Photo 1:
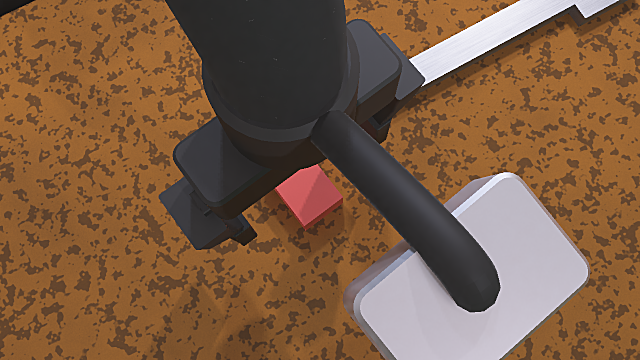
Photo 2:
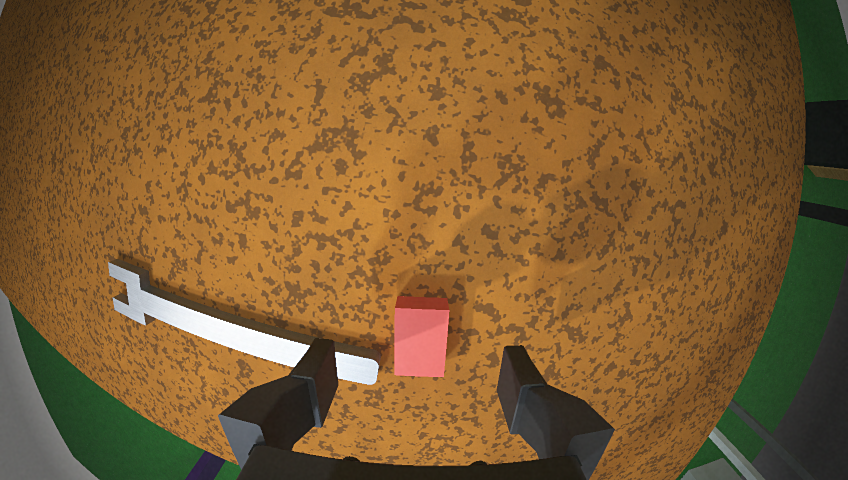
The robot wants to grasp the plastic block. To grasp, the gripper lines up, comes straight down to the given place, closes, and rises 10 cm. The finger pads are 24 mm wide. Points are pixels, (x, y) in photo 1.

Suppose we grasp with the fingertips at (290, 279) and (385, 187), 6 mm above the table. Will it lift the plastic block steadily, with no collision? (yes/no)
no
